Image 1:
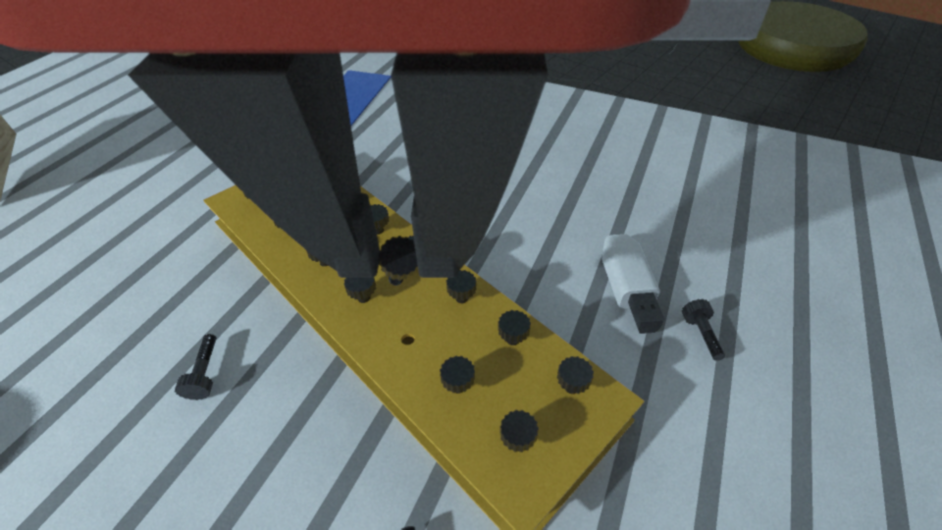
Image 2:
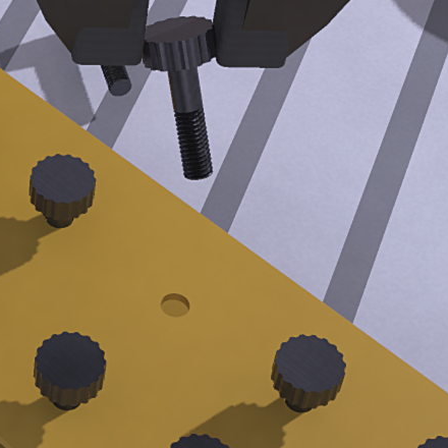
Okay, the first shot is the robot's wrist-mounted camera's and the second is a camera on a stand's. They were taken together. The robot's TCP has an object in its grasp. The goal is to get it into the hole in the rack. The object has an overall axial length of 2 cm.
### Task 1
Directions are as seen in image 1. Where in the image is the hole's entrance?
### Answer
(407, 339)
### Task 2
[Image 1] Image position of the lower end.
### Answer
(395, 278)
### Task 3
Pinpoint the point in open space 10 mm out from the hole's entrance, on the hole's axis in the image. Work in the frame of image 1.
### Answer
(404, 319)
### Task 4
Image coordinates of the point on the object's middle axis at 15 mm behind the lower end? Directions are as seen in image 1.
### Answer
(398, 262)
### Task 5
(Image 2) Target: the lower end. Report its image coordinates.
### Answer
(198, 174)
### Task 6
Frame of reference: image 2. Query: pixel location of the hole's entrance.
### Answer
(175, 305)
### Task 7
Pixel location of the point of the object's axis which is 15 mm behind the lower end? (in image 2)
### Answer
(182, 67)
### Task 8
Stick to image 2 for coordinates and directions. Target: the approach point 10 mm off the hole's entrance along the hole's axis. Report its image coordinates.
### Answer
(182, 261)
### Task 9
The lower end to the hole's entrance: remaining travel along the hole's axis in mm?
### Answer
28 mm
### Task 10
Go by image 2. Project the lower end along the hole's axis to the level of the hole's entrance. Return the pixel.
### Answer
(175, 304)
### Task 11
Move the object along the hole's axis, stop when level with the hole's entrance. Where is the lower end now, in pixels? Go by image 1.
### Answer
(407, 339)
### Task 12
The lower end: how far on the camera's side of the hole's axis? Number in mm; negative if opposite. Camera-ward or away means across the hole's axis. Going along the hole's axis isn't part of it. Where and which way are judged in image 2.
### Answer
0
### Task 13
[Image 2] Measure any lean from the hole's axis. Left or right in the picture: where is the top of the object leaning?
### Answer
Left
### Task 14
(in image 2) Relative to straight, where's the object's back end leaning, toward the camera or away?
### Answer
It's leaning away from the camera.
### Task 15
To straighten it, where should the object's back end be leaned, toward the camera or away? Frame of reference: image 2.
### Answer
It should be leaned toward the camera.
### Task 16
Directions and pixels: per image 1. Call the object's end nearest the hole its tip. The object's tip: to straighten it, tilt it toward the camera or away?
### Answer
Toward, by 28°.
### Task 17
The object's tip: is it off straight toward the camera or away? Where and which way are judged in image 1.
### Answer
Away, by 28°.
